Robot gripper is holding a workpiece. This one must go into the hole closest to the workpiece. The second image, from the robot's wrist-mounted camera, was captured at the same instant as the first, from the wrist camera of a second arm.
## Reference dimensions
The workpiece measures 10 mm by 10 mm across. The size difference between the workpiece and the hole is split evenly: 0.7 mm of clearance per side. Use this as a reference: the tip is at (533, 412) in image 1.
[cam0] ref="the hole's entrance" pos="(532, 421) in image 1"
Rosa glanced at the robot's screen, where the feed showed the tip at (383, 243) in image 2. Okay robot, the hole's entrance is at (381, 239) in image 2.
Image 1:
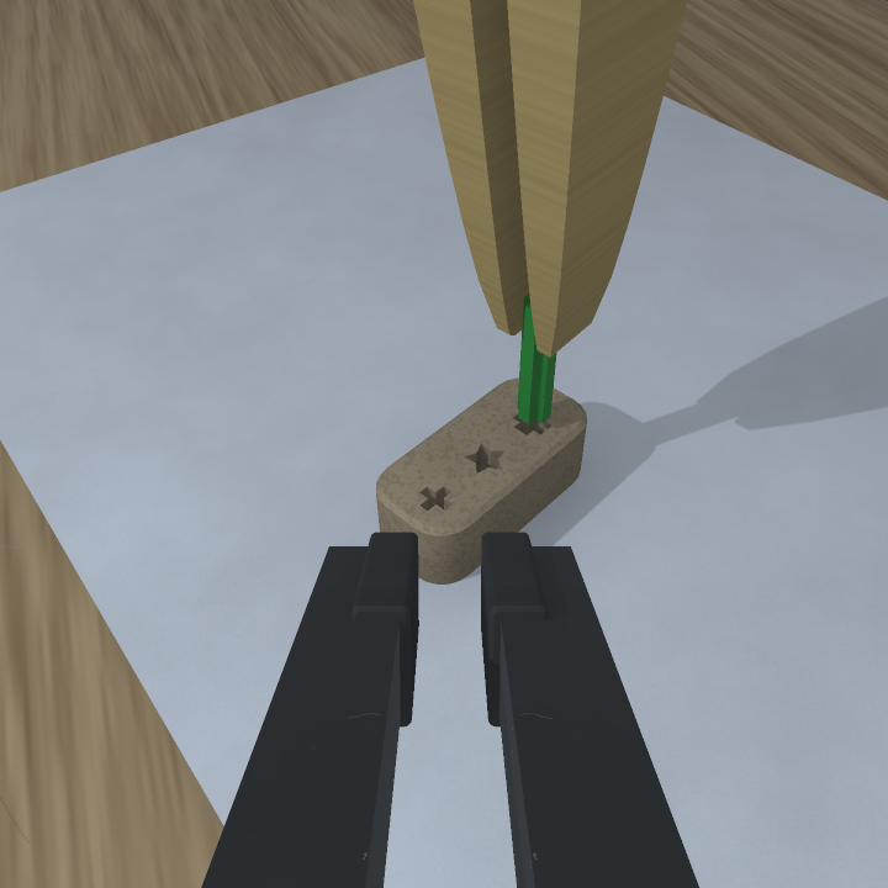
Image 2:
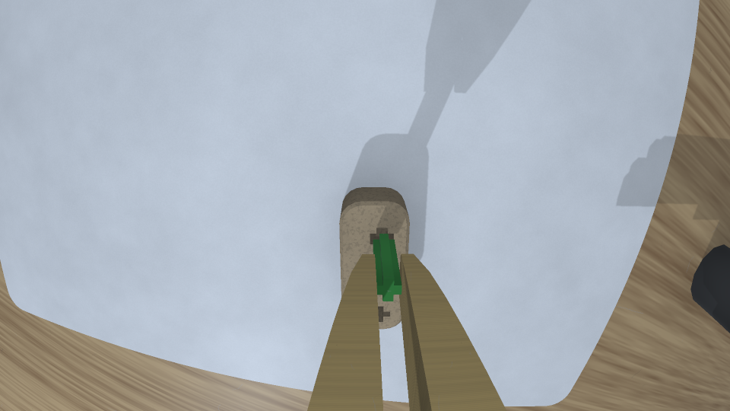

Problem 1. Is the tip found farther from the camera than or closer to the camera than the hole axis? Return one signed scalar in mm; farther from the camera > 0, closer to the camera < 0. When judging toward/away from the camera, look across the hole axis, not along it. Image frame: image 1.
-0.6

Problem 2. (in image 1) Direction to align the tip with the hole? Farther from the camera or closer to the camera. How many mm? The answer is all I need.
0.6 mm farther

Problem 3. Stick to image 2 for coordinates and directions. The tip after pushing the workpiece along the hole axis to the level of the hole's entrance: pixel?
(383, 239)

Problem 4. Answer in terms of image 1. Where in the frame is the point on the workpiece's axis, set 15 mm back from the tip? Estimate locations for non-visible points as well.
(536, 375)

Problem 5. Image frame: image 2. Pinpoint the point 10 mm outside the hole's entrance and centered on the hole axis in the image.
(382, 247)

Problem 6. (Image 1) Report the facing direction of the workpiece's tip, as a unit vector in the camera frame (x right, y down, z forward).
[0.01, 0.71, 0.71]

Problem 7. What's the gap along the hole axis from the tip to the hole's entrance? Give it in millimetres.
4.4 mm

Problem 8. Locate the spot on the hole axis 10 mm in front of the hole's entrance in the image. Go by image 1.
(533, 398)

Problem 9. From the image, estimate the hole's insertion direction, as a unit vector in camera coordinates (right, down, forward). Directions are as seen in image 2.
[0.00, -0.33, 0.94]

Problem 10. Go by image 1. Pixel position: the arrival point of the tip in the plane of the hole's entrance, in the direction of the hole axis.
(533, 423)
